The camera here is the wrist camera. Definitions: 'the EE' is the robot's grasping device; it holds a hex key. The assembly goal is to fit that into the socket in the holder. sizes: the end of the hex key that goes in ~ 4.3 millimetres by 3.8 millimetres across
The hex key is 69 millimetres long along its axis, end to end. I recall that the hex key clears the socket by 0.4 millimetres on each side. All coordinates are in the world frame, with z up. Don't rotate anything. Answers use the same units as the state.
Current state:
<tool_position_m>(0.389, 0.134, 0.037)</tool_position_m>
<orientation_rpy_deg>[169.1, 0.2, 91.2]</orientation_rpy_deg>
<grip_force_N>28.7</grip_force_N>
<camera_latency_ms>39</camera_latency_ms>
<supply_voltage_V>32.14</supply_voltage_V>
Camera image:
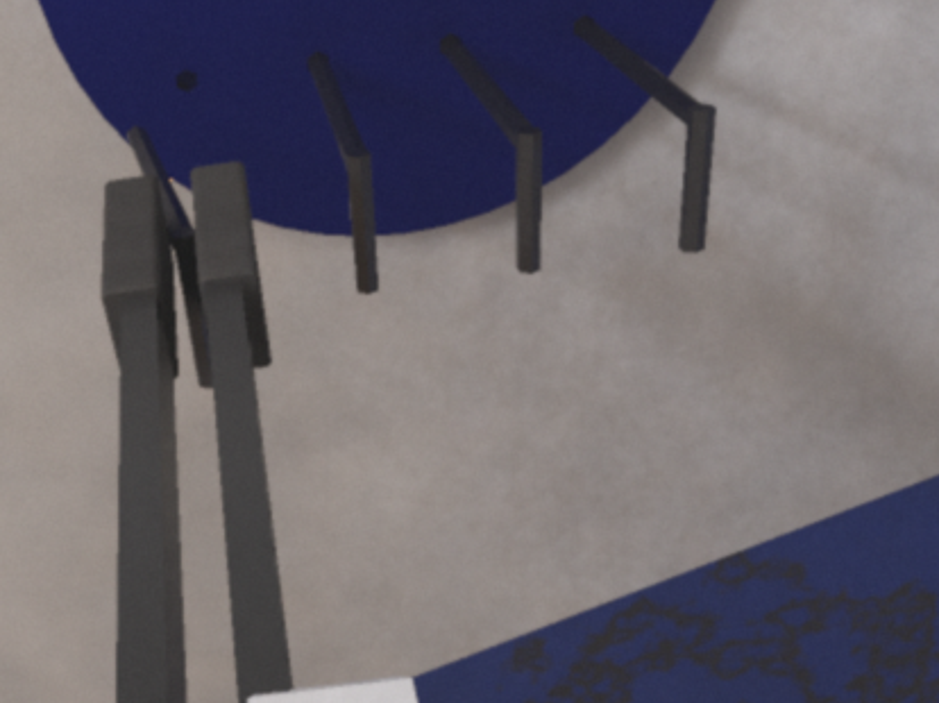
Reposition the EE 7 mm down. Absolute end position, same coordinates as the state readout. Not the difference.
(0.389, 0.134, 0.030)

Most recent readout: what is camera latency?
39 ms
